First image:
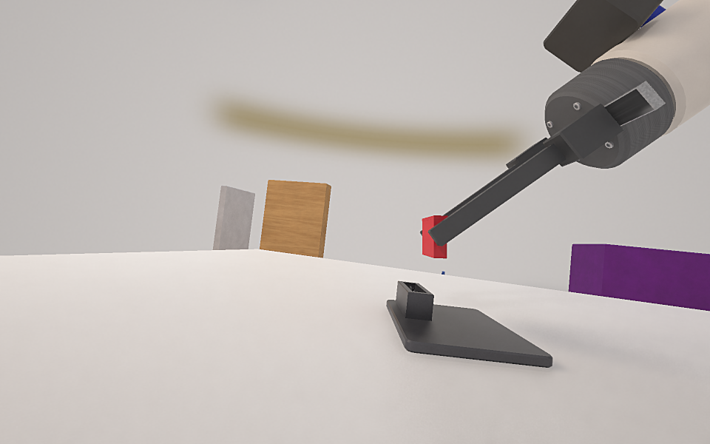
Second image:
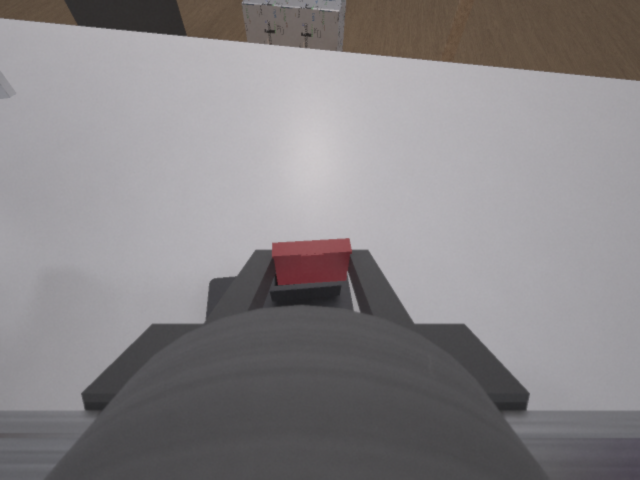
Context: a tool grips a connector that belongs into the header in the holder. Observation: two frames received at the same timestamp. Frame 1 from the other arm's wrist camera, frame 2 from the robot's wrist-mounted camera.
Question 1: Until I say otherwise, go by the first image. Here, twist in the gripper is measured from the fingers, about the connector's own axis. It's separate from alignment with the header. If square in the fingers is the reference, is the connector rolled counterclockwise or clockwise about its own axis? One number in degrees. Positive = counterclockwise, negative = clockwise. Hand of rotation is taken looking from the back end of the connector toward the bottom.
5
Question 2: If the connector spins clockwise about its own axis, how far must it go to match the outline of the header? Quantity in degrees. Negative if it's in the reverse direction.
-1
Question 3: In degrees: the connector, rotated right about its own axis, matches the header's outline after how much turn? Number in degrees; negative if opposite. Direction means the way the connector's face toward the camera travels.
1
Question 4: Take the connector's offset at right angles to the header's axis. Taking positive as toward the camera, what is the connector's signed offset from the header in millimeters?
-6.2 mm
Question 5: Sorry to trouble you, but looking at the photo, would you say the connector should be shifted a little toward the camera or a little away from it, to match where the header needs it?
toward
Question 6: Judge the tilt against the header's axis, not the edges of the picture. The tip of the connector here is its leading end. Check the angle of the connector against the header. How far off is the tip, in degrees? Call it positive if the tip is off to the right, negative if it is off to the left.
+6°
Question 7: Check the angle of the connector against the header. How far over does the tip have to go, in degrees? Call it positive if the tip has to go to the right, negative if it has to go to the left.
-6°
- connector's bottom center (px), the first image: (433, 256)
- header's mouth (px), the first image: (414, 287)
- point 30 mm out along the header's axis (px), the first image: (418, 243)
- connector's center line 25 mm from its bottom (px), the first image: (433, 220)
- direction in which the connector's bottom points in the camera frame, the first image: [-0.01, 1.00, -0.05]
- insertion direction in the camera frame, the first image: [-0.11, 0.99, -0.05]
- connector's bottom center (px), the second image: (311, 277)
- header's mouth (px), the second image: (304, 277)
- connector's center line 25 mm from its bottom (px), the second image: (311, 250)
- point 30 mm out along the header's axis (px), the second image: (303, 252)
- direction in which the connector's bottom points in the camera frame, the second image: [0.00, 0.64, 0.77]
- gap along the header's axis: 22.2 mm
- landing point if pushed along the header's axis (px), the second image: (311, 293)
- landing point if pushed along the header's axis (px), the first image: (430, 288)
